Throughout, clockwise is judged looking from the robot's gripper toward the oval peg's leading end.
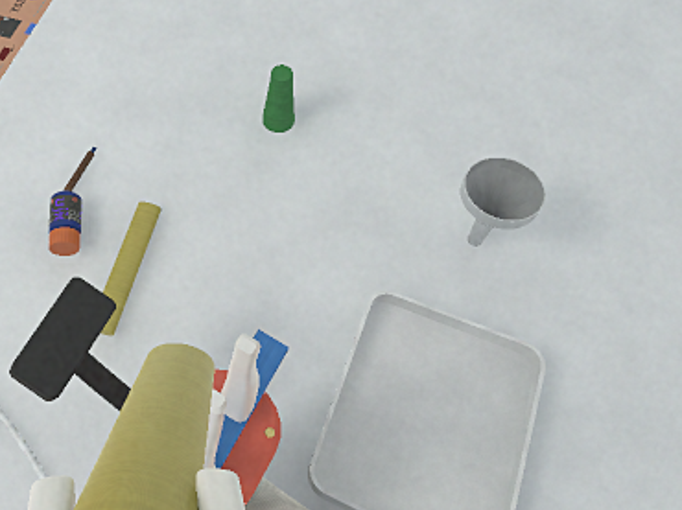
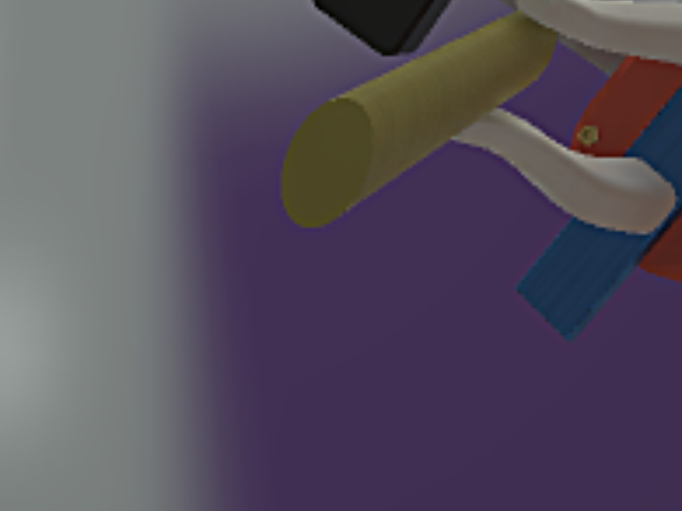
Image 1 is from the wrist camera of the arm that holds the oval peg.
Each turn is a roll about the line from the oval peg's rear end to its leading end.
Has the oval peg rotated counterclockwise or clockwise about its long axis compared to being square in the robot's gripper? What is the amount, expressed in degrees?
clockwise, 9.5°
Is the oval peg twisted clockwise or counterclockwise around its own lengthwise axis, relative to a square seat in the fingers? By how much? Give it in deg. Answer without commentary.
clockwise, 9.5°
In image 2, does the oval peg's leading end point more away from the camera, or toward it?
toward
